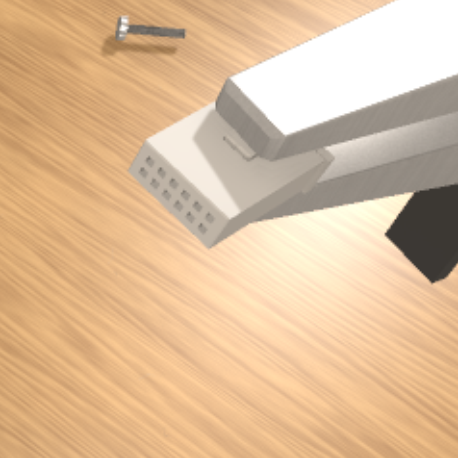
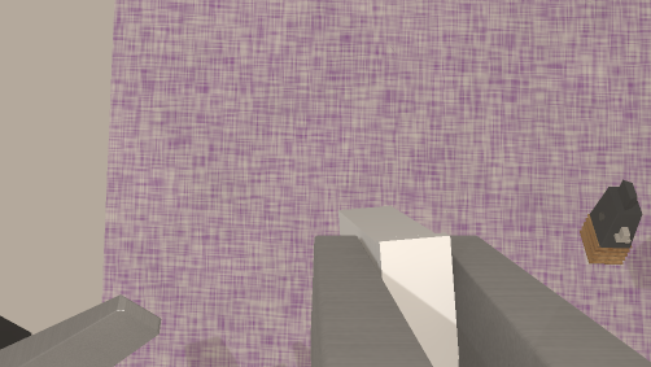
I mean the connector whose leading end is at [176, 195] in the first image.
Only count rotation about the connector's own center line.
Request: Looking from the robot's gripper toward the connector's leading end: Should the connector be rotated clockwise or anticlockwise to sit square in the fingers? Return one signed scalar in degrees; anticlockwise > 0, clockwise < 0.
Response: -4.8
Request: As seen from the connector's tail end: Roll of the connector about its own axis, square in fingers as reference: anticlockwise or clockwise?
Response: anticlockwise
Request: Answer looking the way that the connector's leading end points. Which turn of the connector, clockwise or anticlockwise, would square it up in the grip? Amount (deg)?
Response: clockwise, 4.8°
